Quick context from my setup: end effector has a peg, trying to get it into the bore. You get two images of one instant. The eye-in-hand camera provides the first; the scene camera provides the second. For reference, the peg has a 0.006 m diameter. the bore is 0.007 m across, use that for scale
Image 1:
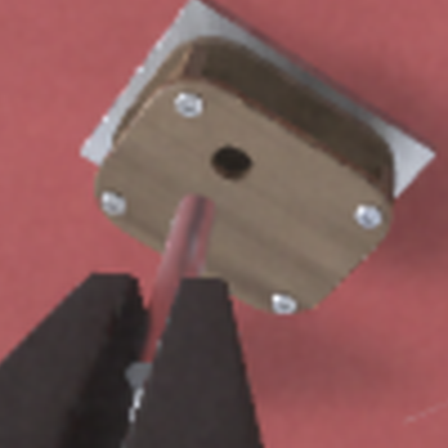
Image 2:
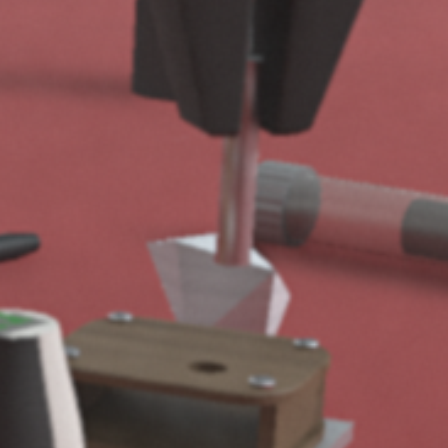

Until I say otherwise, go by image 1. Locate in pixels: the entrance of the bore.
(231, 163)
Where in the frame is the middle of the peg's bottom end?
(198, 210)
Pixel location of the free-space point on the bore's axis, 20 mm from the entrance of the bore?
(210, 240)
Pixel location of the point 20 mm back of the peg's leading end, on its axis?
(171, 301)
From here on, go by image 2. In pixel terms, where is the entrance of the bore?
(207, 367)
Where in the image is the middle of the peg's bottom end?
(232, 262)
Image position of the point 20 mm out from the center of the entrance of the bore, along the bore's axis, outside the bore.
(214, 255)
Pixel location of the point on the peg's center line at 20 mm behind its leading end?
(240, 145)
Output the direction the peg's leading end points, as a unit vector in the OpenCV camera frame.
[-0.01, 0.95, 0.32]
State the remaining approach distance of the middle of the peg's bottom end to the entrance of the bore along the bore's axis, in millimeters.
20.4 mm
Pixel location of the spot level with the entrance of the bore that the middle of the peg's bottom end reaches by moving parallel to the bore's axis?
(224, 377)
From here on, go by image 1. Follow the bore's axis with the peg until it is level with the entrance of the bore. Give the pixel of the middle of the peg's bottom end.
(222, 132)
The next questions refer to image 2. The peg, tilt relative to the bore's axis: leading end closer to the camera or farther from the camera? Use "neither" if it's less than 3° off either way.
neither
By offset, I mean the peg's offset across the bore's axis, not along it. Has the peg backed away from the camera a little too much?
No
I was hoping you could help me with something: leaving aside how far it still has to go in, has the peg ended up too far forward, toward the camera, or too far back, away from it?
forward
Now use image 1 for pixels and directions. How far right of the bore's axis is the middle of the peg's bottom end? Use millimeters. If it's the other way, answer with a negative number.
-2.9
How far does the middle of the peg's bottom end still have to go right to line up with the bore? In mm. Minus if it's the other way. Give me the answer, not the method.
2.9
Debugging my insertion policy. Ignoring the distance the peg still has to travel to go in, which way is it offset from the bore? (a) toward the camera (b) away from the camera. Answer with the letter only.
a
